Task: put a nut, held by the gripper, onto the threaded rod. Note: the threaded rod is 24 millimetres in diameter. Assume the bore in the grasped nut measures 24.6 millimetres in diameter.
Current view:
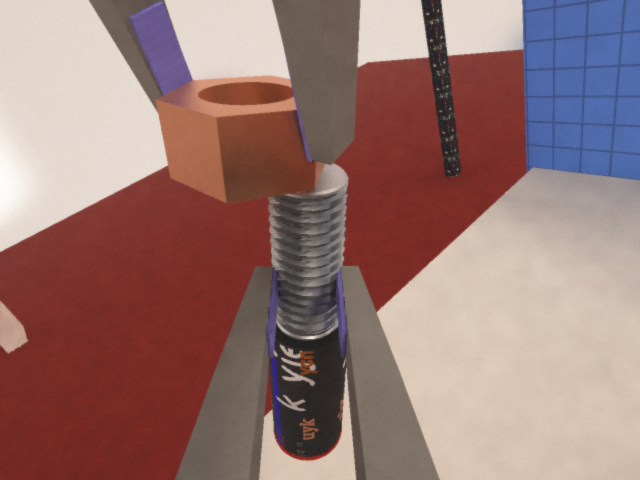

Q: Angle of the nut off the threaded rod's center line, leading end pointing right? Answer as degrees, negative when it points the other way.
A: 0
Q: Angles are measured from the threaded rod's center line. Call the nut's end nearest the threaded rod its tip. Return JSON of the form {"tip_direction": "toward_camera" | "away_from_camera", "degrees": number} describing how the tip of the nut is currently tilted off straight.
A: {"tip_direction": "toward_camera", "degrees": 2}
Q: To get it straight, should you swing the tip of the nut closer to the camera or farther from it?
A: farther
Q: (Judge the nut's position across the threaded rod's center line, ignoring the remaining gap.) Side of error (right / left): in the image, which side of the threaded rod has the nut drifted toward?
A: Left
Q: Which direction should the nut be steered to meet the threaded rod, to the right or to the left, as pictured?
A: It should be steered to the right.
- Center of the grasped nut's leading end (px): [253, 168]
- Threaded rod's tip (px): [307, 174]
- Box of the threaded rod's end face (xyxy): [269, 158, 345, 192]
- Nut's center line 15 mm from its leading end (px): [249, 114]
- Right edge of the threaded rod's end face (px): [345, 173]
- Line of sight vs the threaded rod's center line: 64 degrees
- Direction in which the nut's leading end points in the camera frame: [-0.01, 0.85, 0.53]
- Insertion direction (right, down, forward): [-0.02, 0.82, 0.57]
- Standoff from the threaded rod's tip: 2.1 mm
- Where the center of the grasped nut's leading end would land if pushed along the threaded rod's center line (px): [254, 175]
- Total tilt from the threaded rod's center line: 2 degrees
